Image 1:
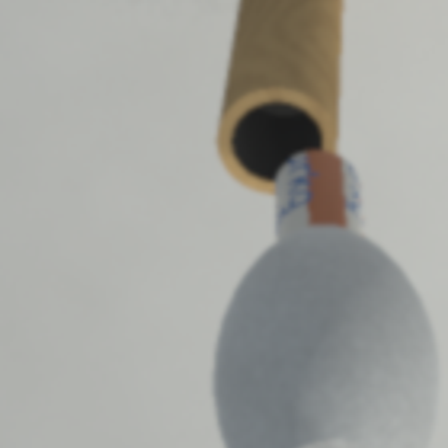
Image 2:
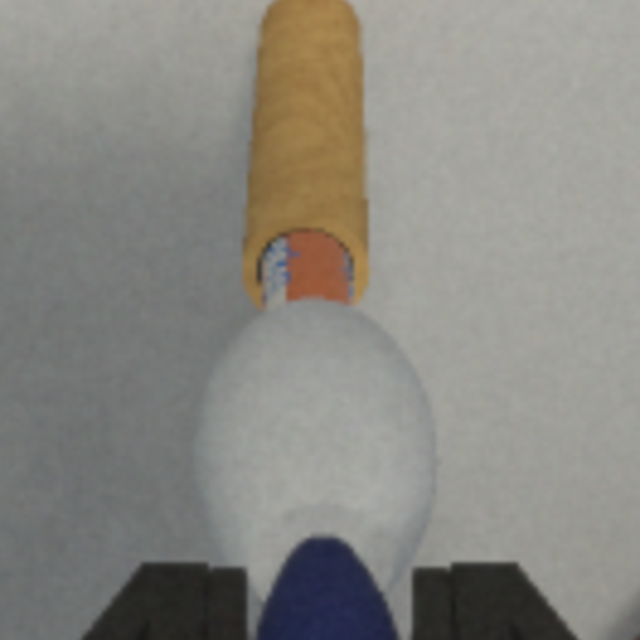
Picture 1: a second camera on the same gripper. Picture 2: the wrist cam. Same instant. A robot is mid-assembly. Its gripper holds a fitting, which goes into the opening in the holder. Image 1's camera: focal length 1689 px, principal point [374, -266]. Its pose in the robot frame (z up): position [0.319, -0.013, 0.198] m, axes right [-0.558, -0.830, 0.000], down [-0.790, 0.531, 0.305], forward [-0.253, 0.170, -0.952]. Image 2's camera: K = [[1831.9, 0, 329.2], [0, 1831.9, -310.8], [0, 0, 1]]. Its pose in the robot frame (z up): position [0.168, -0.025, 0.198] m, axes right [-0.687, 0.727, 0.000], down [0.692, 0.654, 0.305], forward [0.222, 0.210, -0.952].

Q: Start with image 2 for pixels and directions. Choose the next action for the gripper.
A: Tilt the fitting's rear end 2° left and 4° away from the camera, pivoting on its tip. Shift the fitting 4.4 mm away from the camera. Then push it straight in.
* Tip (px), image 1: [317, 184]
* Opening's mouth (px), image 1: [277, 142]
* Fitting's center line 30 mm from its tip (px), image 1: [328, 405]
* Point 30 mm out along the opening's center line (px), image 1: [258, 331]
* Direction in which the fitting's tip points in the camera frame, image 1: [-0.06, -0.36, 0.93]
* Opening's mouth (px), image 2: [305, 270]
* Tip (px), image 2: [306, 268]
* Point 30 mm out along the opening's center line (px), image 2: [300, 495]
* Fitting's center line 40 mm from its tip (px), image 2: [322, 572]
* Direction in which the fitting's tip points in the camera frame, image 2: [-0.04, -0.23, 0.97]
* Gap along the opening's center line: 5.9 mm
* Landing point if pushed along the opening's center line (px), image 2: [306, 231]
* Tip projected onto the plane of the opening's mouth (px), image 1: [319, 151]
